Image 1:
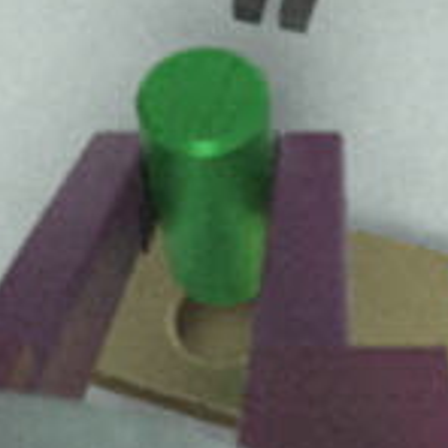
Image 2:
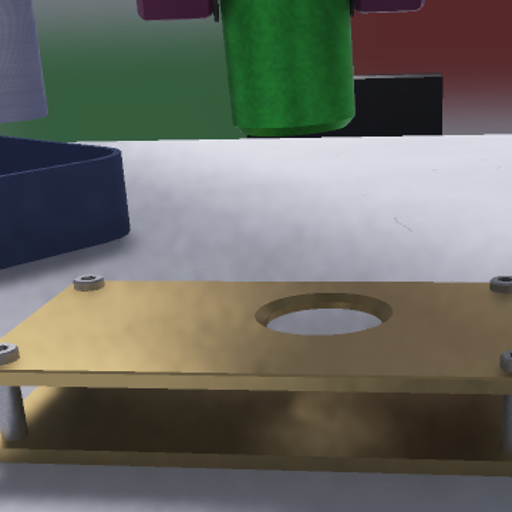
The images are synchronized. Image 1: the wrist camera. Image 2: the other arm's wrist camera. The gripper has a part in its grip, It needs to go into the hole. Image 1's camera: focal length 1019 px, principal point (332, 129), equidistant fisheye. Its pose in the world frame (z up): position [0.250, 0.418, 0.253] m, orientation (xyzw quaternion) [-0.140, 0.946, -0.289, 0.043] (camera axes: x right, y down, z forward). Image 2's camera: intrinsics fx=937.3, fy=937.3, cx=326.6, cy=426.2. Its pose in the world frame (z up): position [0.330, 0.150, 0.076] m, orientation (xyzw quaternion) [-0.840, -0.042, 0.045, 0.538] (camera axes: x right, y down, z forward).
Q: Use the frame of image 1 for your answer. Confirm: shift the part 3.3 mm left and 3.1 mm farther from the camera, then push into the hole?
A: No. Tilt the part's rear end 2 deg left, pivoting on its lower end. Then make that move, and push it straight in.
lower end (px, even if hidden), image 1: (222, 261)
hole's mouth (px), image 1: (220, 316)
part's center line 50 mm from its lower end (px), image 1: (206, 134)
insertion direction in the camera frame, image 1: [0.00, 0.56, 0.83]
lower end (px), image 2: (294, 128)
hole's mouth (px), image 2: (323, 312)
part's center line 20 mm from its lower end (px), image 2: (285, 11)
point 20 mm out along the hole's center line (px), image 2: (320, 212)
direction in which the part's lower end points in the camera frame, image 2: [0.07, 0.90, 0.42]
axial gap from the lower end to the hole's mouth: 35.7 mm
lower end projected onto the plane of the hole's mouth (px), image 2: (302, 311)
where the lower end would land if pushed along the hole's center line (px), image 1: (235, 324)
